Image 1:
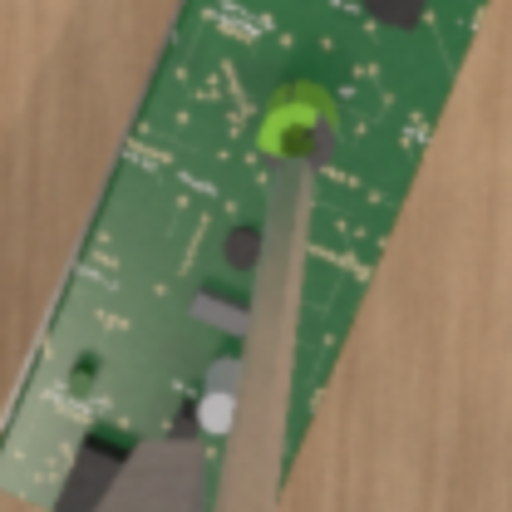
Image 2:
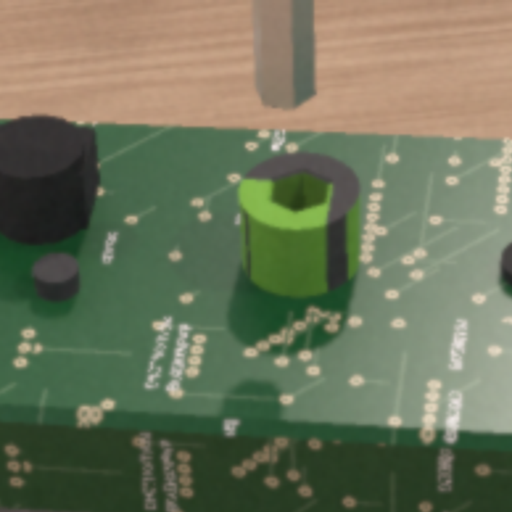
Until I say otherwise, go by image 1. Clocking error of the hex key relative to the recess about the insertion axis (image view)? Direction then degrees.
CCW 23.0 deg
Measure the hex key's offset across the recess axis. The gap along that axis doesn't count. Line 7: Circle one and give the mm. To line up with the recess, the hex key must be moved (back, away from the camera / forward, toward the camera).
Back, away from the camera, 0.8 mm
